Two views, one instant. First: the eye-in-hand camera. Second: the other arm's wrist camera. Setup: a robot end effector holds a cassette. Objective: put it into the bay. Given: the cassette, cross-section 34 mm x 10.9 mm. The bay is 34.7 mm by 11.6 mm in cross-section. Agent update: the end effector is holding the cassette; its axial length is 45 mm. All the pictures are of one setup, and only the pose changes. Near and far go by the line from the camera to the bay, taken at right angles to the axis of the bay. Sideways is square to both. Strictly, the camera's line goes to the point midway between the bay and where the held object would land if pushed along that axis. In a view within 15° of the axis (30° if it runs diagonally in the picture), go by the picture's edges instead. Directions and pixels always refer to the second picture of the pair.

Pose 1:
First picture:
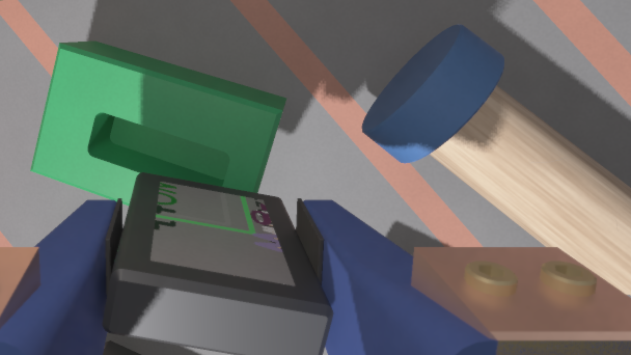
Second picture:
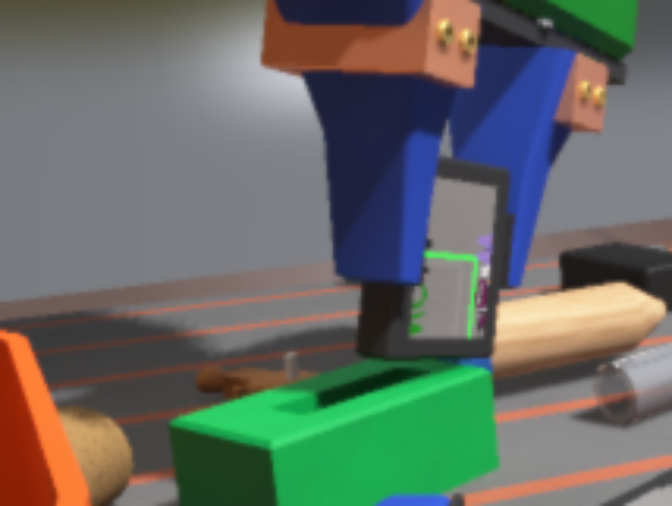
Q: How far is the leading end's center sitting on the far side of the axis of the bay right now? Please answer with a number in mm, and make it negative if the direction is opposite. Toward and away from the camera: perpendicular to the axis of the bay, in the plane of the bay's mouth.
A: 4.4
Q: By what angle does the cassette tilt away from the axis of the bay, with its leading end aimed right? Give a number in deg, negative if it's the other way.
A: -11
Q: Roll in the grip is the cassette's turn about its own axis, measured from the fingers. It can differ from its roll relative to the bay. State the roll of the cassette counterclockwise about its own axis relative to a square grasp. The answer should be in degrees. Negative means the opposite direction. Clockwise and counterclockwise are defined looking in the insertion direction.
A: -11

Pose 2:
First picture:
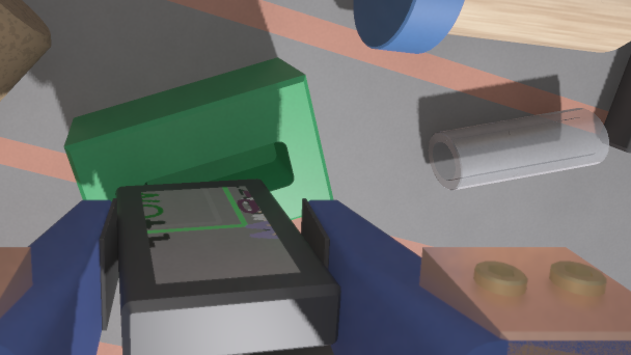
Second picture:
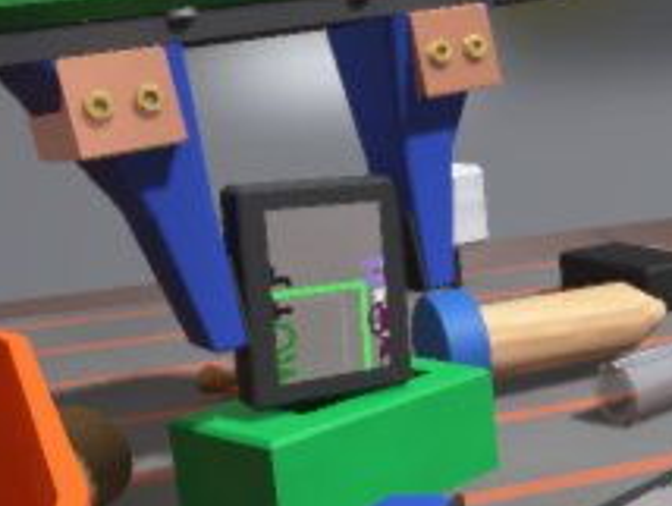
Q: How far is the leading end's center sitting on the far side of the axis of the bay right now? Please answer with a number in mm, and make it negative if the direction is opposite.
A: -6.0
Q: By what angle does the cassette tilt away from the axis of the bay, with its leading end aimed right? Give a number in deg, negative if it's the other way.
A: -2
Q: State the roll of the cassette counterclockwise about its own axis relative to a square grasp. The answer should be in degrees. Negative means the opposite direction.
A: 0

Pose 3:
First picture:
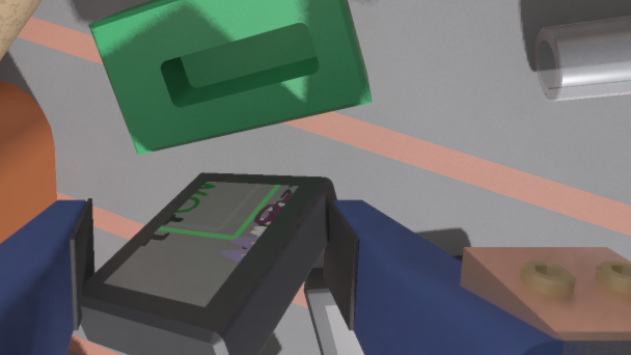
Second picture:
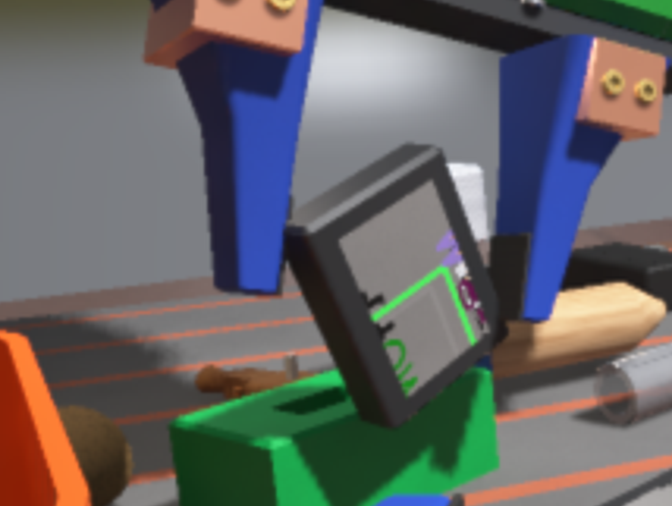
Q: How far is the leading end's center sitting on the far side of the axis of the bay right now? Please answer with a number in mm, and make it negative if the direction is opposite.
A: -22.3
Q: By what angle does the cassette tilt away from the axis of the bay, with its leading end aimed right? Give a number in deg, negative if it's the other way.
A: 15
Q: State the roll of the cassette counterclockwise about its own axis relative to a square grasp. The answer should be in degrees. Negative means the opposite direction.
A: 22

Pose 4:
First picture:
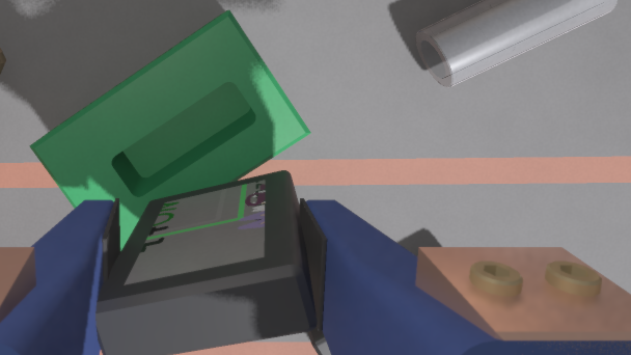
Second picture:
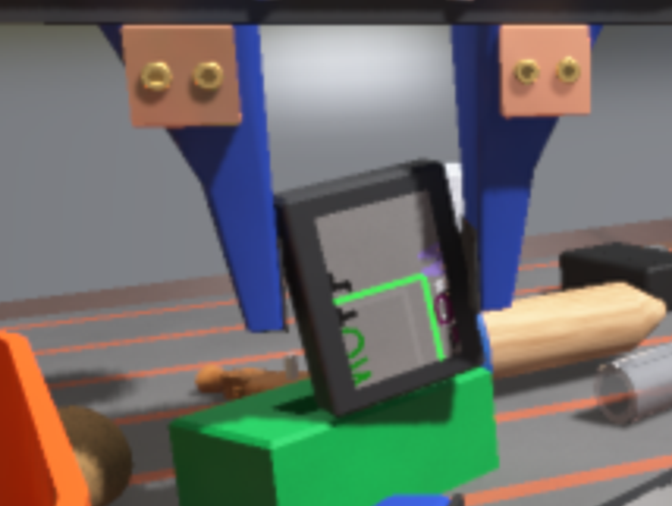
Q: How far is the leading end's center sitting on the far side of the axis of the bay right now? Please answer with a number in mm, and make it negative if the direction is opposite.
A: -14.0
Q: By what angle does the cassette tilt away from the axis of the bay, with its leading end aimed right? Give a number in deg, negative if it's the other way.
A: 6
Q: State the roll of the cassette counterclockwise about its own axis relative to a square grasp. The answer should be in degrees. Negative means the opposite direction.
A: 17

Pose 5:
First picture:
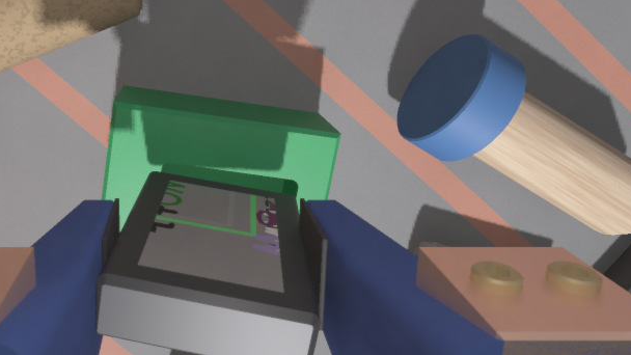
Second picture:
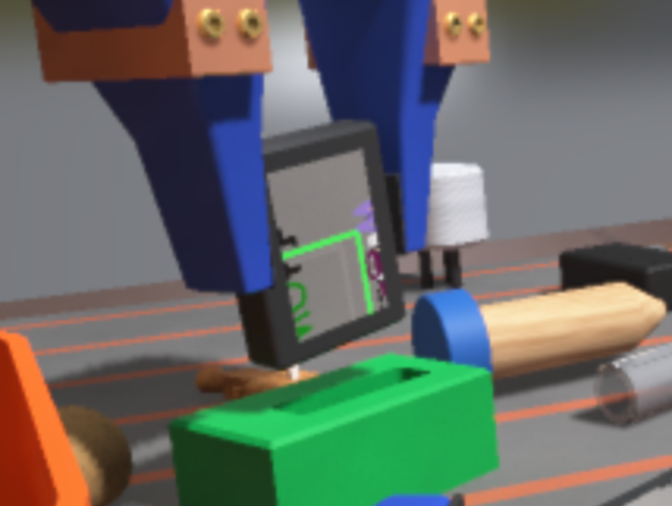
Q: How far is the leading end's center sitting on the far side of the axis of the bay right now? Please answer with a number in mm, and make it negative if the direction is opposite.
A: -0.5
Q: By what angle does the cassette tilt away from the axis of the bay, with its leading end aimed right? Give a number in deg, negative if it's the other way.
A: 3
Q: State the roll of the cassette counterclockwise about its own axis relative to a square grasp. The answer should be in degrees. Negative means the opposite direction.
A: -8
